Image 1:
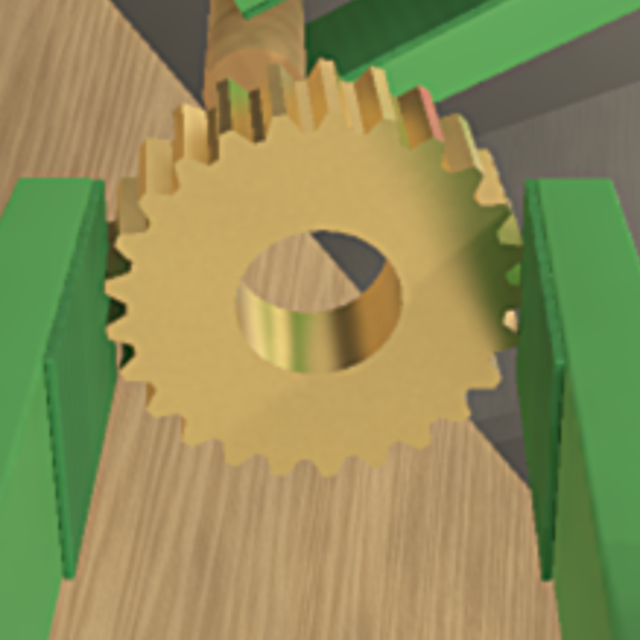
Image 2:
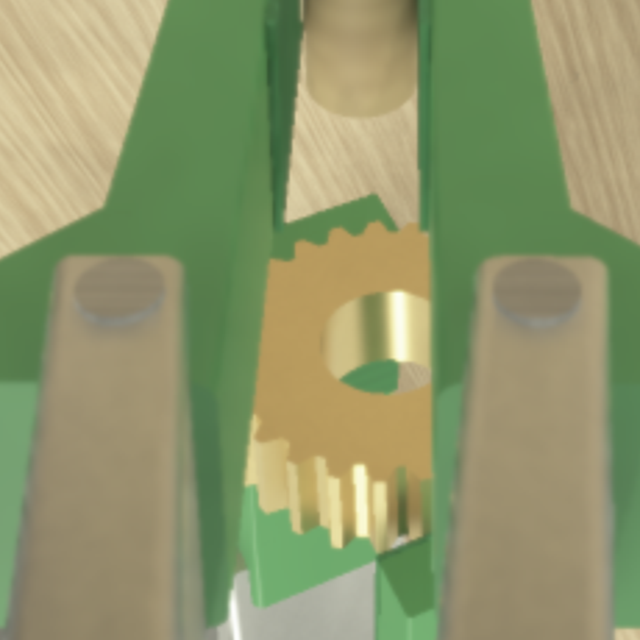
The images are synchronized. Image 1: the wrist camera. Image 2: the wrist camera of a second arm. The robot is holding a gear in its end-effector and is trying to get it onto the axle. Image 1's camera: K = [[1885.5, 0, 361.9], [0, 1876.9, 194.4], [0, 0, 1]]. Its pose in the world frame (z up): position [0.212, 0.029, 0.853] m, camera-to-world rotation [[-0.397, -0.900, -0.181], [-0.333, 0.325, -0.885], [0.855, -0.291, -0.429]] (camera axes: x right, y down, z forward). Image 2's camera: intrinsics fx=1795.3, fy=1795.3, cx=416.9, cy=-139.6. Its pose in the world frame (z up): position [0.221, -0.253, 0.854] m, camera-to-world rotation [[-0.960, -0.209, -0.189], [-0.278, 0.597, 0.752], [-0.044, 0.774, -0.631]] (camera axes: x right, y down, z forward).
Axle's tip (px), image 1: (254, 95)
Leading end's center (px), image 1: (310, 244)
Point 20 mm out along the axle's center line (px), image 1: (252, 195)
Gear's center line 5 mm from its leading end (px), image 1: (315, 276)
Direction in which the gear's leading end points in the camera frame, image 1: [-0.09, -0.46, 0.88]
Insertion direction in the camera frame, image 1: [-0.04, -0.46, 0.89]
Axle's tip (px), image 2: (361, 80)
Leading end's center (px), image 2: (387, 341)
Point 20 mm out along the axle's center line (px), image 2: (364, 244)
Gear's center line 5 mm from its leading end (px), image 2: (389, 379)
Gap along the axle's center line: 28.4 mm
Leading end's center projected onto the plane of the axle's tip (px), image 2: (386, 113)
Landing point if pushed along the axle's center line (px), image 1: (305, 96)
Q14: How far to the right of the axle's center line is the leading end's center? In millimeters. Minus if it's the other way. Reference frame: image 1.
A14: 4.7
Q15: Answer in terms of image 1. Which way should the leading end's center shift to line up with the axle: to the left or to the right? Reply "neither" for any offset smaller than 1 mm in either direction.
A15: Left
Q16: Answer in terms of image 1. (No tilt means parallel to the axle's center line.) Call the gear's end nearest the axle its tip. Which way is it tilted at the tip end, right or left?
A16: left
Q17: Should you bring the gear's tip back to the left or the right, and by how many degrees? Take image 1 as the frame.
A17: The right, 3.0°
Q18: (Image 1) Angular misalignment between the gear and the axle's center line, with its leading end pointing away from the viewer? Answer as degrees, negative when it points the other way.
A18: 0.1
